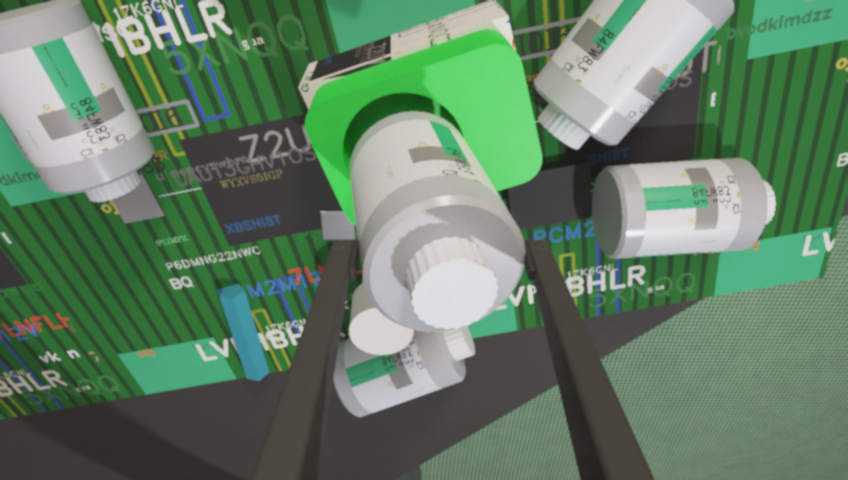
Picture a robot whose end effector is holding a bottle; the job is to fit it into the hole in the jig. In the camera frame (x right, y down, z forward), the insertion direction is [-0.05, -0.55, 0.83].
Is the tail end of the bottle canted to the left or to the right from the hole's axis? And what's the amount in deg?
right, 7°
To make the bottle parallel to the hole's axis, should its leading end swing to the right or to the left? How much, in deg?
right, 7°
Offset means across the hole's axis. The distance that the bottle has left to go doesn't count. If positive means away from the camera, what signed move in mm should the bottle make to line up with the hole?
-3.4 mm
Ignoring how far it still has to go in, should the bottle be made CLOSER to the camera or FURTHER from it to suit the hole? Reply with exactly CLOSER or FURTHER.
CLOSER
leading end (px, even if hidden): (410, 168)
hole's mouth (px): (404, 152)
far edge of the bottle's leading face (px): (412, 217)
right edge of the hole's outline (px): (464, 149)
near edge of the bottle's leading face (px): (407, 114)
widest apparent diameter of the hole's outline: 122 px
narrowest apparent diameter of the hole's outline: 112 px
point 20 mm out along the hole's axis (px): (405, 172)
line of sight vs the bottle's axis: 26°
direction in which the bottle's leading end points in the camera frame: [-0.17, -0.53, 0.83]
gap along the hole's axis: 10.1 mm
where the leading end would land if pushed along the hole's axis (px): (409, 159)
